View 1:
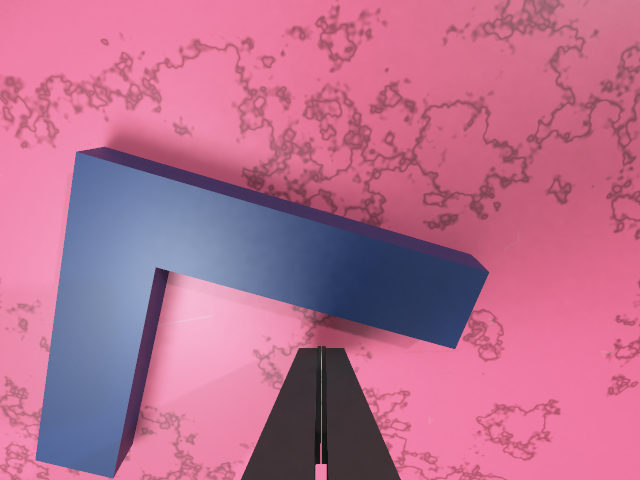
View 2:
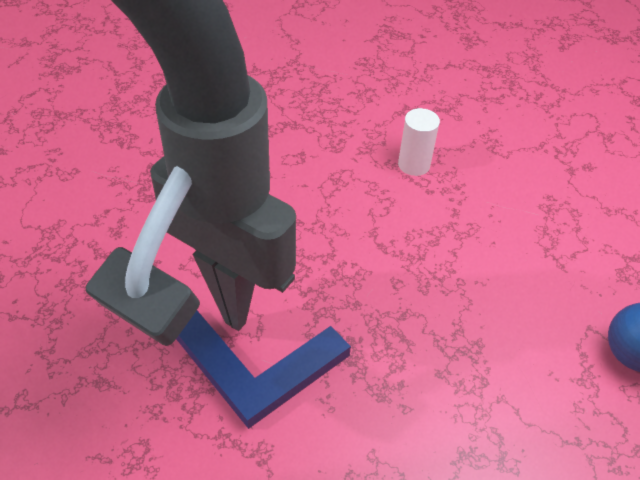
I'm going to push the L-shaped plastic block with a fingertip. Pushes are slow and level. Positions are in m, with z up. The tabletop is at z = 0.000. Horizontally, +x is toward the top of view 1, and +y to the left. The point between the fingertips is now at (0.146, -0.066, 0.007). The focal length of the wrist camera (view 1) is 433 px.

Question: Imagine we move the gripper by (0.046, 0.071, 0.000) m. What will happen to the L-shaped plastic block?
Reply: It slides along with almost no turn.
